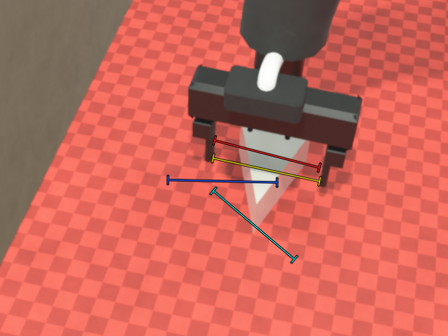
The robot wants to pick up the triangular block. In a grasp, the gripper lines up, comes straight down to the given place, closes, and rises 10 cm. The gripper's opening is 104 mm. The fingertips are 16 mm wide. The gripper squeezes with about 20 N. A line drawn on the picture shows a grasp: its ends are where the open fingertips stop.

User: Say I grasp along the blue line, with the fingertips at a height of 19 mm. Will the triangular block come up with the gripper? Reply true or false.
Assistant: false
